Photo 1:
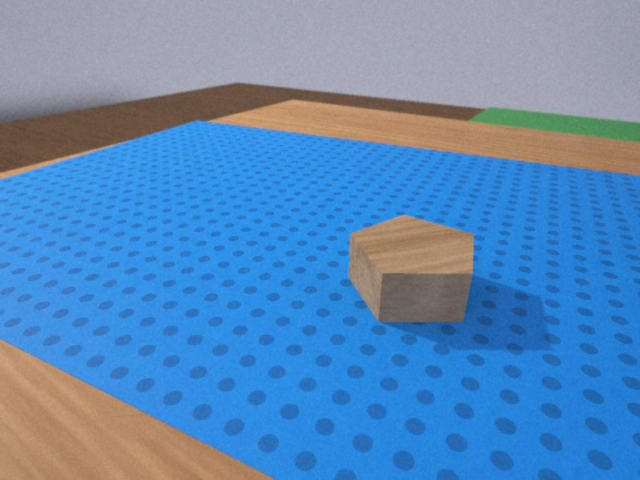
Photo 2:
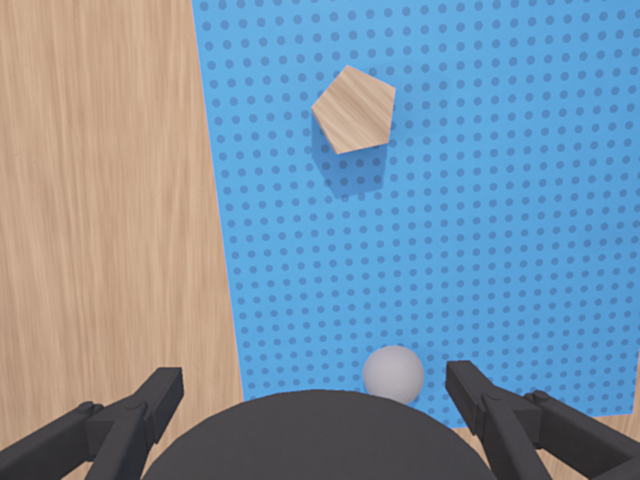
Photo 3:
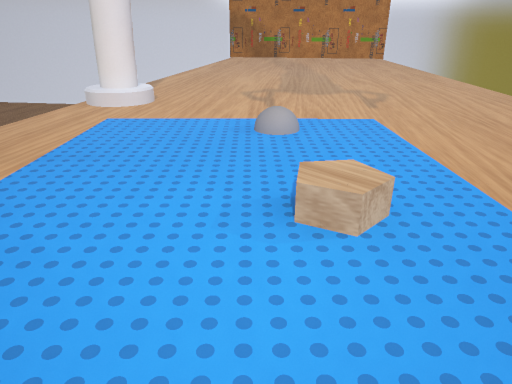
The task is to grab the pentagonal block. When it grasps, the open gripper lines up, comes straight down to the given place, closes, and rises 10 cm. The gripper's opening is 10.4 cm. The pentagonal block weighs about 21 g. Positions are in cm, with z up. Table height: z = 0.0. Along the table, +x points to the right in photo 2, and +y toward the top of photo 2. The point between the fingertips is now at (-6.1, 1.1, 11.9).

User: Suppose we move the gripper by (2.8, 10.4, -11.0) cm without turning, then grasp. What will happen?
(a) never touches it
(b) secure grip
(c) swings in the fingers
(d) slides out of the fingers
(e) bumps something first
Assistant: b

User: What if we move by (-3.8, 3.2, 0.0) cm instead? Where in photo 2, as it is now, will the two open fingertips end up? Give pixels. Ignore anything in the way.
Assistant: (74, 306) and (350, 300)

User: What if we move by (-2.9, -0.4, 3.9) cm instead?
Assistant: (42, 467) and (392, 457)
